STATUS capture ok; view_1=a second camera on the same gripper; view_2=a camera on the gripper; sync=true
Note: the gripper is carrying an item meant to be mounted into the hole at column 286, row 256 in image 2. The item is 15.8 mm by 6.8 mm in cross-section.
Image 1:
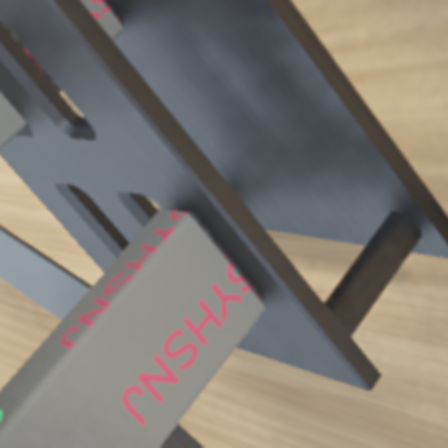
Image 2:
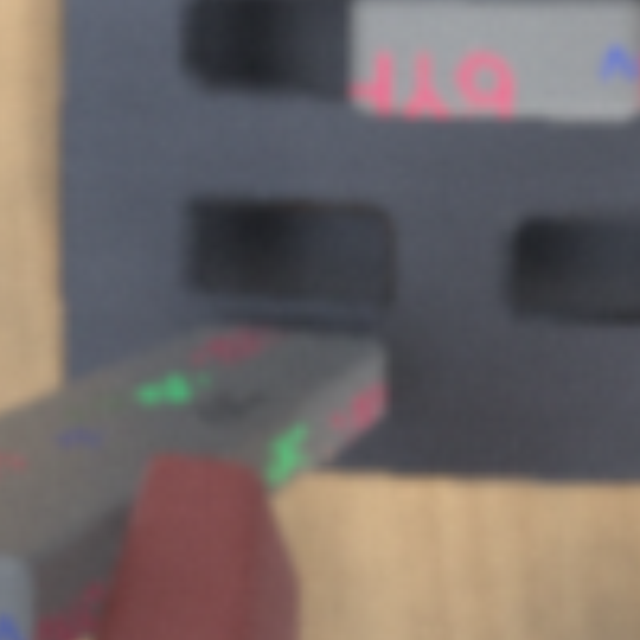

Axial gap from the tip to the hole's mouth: 0.0001 m
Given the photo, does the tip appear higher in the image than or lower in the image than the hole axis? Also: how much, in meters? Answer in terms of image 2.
Lower, 0.0100 m
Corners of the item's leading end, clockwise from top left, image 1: (168, 208), (193, 212), (265, 301), (238, 294)
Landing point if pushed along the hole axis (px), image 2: (294, 369)
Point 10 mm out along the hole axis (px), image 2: (254, 268)
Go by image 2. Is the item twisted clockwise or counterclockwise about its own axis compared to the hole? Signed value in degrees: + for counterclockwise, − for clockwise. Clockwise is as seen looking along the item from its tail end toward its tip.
-1
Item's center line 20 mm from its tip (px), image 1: (96, 400)
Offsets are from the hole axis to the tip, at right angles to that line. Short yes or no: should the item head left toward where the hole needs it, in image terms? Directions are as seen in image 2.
Yes
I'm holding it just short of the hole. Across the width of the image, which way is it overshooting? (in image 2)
To the right.
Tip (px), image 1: (216, 254)
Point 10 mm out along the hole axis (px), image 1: (121, 312)
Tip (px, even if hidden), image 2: (294, 369)
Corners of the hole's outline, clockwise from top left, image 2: (190, 204), (383, 215), (385, 307), (191, 294)
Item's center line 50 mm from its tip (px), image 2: (89, 486)
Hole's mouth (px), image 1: (176, 248)
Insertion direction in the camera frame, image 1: [0.59, -0.62, 0.52]
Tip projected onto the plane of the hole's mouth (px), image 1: (217, 253)
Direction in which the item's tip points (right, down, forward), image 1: [0.59, -0.62, 0.52]
